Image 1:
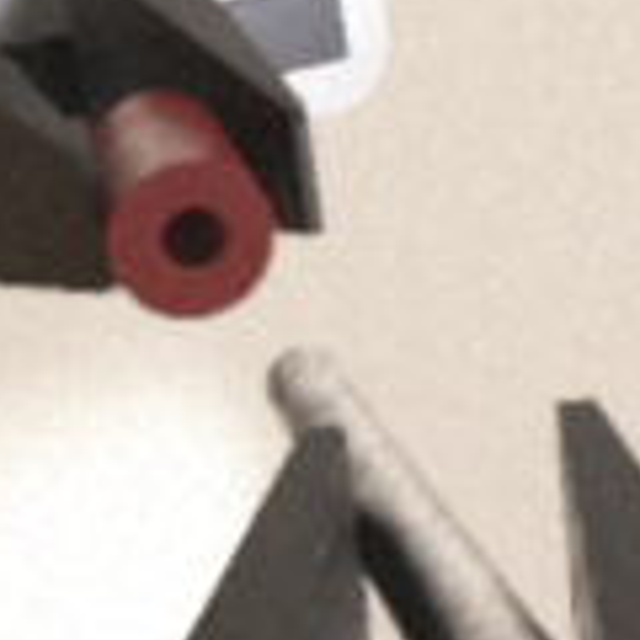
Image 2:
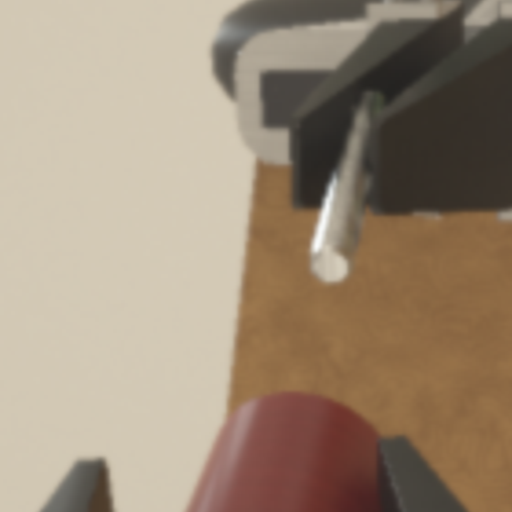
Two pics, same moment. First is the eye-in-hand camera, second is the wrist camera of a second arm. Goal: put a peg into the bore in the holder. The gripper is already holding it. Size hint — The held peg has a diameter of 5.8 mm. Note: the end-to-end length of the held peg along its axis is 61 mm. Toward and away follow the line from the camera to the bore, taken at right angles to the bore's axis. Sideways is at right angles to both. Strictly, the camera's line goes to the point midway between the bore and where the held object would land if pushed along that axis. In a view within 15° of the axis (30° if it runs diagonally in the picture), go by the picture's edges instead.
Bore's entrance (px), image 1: x=192, y=240
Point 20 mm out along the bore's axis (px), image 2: x=330, y=367
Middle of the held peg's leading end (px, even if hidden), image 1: x=301, y=381
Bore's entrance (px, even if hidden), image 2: x=302, y=475
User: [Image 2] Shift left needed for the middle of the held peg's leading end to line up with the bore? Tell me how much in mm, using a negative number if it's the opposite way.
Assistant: -3.1
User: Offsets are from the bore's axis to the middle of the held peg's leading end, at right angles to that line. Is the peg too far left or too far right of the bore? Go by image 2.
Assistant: left
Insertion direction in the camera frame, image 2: [-0.22, 0.33, -0.92]
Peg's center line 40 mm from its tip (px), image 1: x=436, y=584
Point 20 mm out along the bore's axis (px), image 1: x=218, y=298
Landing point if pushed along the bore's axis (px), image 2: x=268, y=467
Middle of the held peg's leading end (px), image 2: x=331, y=267
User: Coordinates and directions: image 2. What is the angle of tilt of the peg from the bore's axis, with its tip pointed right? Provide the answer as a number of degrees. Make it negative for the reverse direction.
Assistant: 2
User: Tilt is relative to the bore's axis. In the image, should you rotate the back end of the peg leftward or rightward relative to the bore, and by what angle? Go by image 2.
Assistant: Rightward, 2°
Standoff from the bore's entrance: 45.3 mm
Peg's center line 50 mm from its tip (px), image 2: x=365, y=127
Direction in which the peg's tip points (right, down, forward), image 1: [-0.28, -0.03, 0.96]
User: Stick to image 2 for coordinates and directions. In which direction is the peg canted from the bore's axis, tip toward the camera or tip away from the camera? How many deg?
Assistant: Away, 5°
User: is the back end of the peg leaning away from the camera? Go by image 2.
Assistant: no
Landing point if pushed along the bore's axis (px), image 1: x=221, y=228
